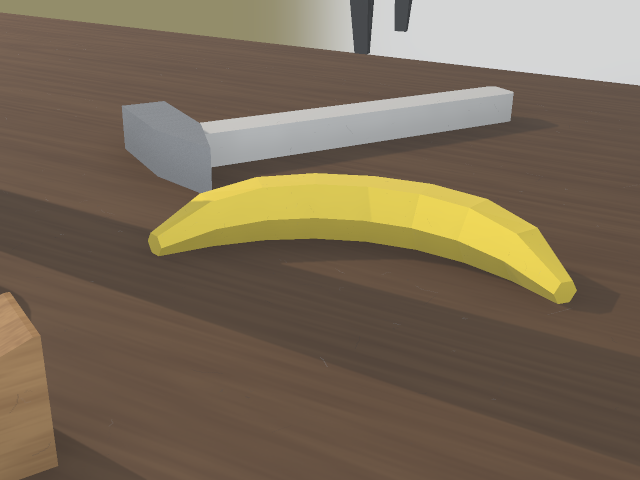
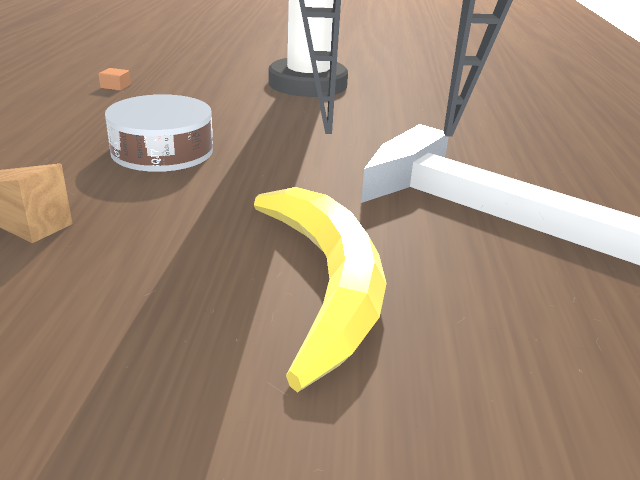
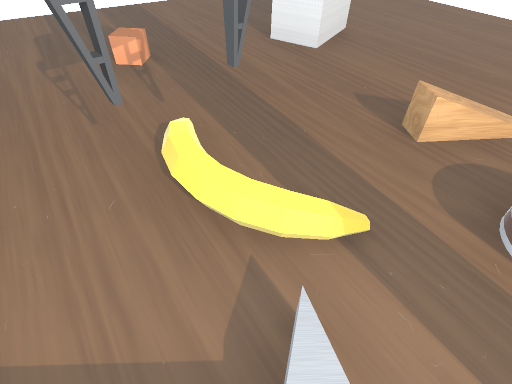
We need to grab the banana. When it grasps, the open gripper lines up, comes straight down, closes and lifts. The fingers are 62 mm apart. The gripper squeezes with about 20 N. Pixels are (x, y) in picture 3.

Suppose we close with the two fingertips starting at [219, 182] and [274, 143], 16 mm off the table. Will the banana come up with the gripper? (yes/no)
no
